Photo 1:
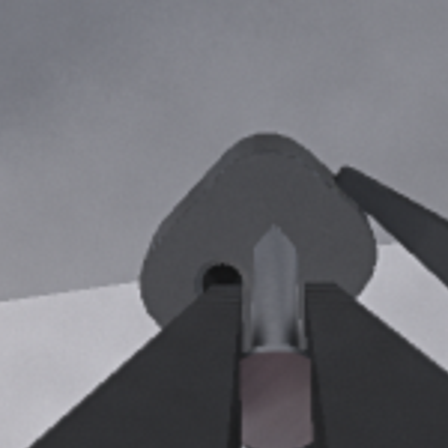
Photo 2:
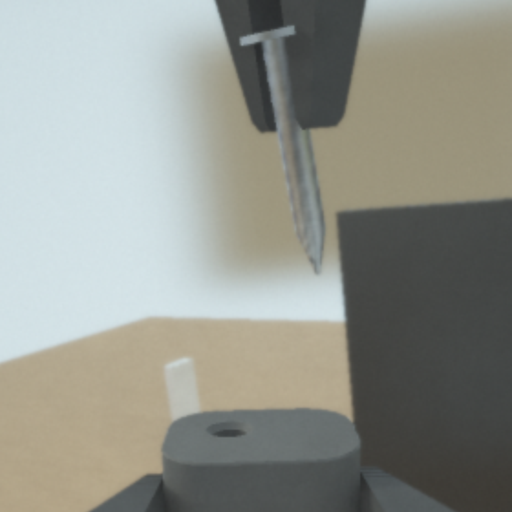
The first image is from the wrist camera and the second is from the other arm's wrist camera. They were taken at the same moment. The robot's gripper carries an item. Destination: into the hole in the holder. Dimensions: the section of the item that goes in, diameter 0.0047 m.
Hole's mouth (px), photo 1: [222, 285]
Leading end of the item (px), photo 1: [274, 227]
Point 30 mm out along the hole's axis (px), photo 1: [212, 359]
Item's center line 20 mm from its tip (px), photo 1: [275, 315]
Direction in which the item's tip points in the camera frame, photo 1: [-0.01, -0.37, 0.93]
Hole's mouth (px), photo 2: [229, 429]
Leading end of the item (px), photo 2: [318, 274]
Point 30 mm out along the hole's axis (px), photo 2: [221, 237]
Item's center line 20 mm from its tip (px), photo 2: [295, 143]
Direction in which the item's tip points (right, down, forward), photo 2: [0.19, 0.90, 0.39]
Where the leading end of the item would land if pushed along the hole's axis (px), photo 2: [319, 418]
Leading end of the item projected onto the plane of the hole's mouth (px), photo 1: [273, 187]

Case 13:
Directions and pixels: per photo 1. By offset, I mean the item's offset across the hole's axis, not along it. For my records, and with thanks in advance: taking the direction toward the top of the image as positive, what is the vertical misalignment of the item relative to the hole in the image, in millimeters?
+13.5 mm

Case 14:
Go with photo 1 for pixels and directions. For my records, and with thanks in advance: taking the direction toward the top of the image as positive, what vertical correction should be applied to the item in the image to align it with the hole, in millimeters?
-13.5 mm

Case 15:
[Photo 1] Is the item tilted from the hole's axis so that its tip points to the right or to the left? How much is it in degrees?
0 deg

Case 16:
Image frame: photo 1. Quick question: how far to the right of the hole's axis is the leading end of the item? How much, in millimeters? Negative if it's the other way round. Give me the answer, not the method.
6.9

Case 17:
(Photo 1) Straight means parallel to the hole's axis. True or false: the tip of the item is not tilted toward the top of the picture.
False

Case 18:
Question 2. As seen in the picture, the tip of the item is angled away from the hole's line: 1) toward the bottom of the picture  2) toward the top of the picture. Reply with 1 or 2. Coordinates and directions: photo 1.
2

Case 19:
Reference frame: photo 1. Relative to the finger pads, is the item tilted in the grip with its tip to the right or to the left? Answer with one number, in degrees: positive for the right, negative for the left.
1
